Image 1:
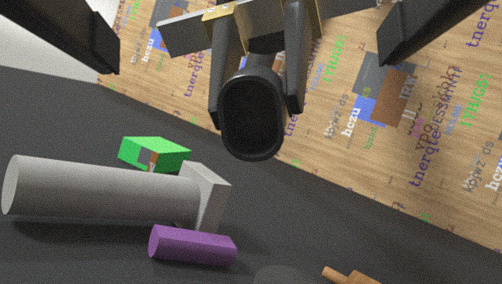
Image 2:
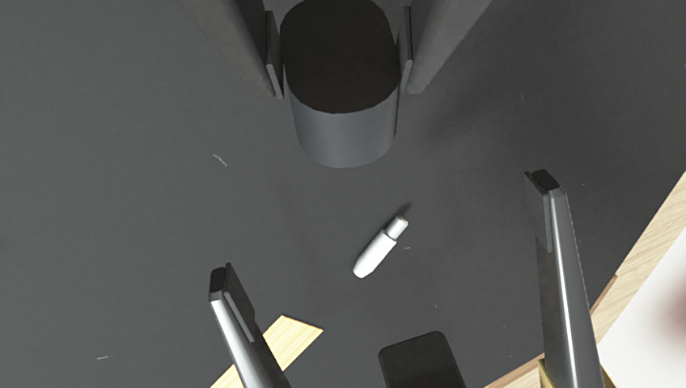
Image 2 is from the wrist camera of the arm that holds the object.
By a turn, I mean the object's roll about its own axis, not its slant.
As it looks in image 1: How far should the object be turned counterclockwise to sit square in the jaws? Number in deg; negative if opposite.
+8
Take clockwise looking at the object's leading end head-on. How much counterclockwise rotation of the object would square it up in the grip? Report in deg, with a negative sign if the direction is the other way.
+8
